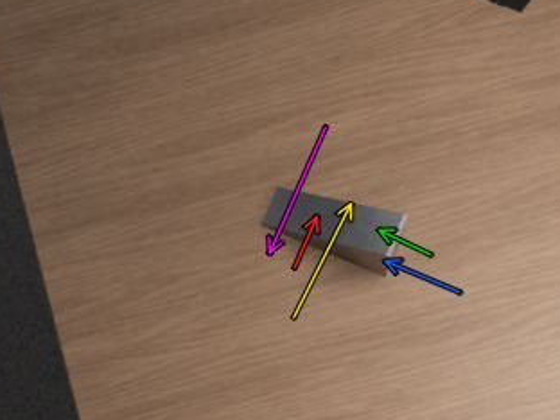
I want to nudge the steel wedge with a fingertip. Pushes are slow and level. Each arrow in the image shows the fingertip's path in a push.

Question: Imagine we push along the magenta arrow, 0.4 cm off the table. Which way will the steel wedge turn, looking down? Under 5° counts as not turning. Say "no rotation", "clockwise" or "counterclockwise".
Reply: counterclockwise
